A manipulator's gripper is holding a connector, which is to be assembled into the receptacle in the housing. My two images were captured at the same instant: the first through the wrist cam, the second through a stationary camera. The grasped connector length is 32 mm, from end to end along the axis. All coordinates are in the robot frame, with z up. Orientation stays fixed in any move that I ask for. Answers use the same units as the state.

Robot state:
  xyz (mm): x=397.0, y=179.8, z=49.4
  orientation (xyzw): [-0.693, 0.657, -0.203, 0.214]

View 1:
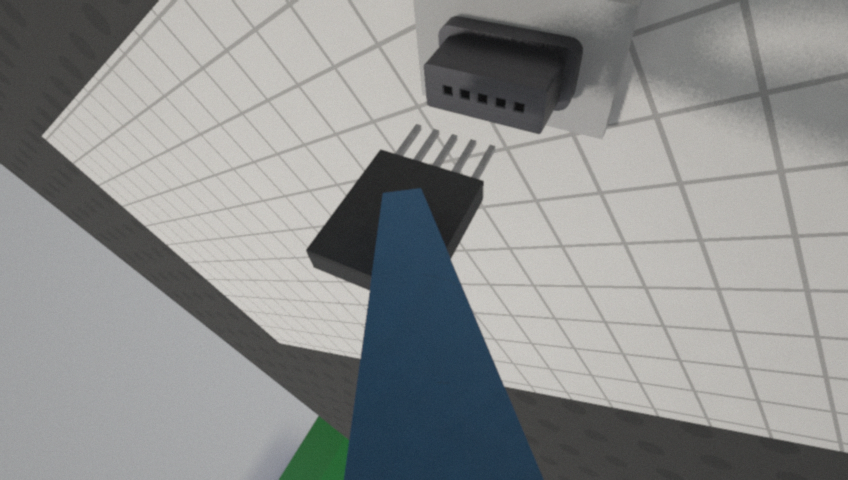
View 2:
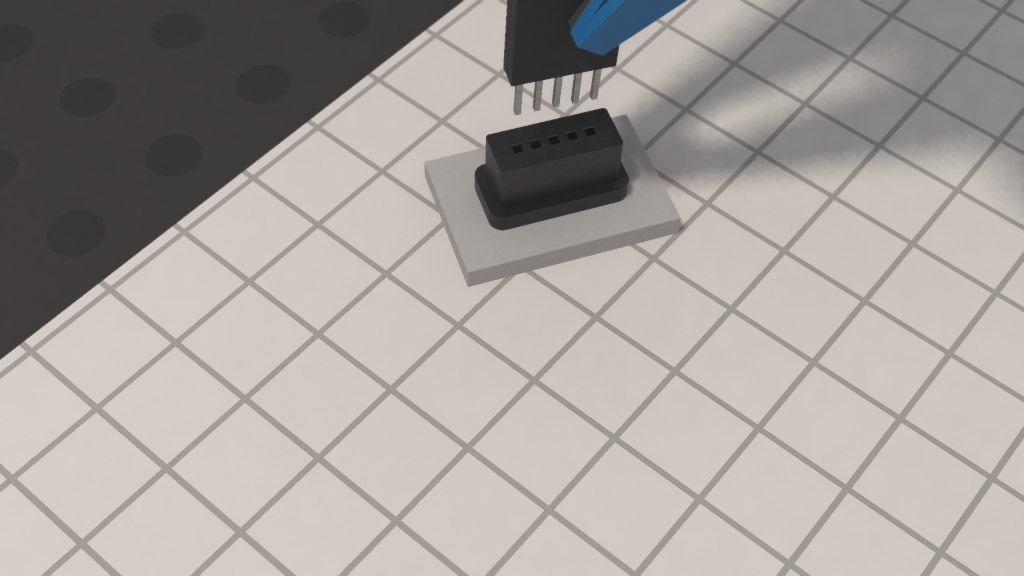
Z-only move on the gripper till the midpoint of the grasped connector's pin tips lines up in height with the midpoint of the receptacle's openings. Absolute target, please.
x=397.0, y=179.8, z=39.2
